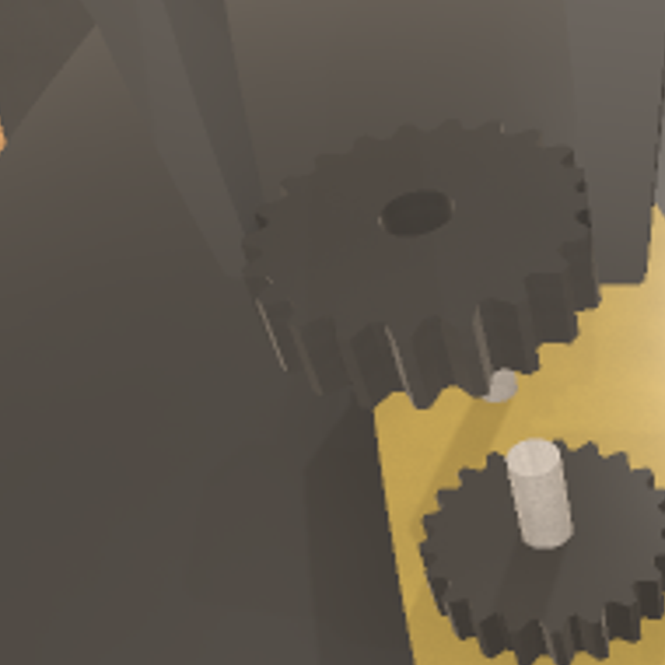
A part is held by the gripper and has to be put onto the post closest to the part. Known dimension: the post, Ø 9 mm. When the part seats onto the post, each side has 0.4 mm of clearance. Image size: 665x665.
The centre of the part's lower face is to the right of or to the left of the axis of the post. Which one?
Left
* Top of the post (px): (533, 457)
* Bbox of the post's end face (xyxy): [506, 439, 559, 476]
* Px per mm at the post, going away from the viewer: 4.2
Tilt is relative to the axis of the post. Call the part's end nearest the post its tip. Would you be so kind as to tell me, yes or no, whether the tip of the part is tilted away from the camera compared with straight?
Yes
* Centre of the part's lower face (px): (432, 280)
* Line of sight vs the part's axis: 52°
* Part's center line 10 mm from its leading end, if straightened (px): (419, 214)
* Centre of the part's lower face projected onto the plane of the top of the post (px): (482, 505)
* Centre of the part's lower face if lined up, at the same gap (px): (496, 236)
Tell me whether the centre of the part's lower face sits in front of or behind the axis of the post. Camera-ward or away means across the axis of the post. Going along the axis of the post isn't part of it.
In front
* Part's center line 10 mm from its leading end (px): (417, 218)
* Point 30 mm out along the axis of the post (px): (507, 309)
